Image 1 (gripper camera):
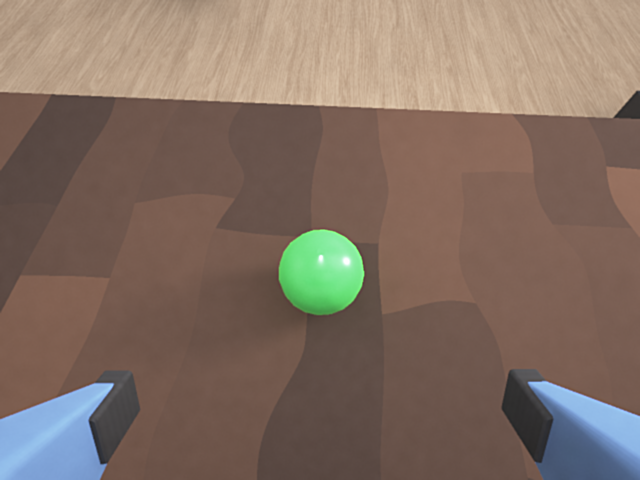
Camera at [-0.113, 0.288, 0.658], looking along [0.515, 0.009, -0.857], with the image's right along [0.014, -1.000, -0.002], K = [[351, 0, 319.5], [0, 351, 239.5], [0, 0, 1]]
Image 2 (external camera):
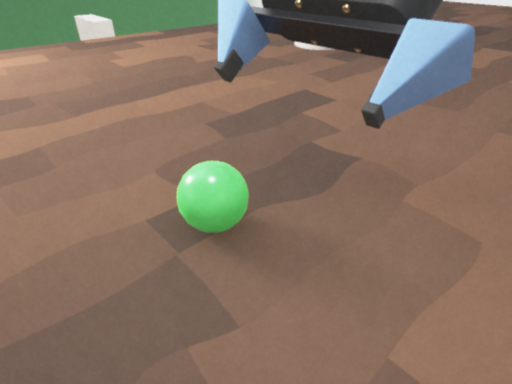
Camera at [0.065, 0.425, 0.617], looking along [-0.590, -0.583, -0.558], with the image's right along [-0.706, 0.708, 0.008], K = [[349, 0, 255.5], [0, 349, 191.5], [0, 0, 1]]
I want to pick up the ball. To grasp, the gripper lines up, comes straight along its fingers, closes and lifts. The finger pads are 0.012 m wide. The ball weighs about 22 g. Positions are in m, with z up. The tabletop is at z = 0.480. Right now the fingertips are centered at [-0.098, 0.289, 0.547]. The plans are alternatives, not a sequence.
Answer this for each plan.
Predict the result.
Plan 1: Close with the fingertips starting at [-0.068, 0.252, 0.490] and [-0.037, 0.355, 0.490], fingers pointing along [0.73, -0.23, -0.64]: A finger catches its edge, and pushes it aside.
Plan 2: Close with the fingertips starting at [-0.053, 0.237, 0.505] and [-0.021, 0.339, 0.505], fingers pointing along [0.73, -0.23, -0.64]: It's held firmly, and lifts cleanly.
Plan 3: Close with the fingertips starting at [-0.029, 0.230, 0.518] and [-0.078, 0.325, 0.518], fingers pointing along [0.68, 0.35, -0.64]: The fingers miss it, and close on air.
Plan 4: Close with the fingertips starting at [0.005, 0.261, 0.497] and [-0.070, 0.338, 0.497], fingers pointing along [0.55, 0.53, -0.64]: It's held firmly, and lifts cleanly.
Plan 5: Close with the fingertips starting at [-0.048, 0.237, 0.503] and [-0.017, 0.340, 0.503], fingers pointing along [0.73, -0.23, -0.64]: It's held firmly, and lifts cleanly.
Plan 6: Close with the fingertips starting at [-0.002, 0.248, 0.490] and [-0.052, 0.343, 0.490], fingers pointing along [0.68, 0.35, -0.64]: It's held firmly, and lifts cleanly.
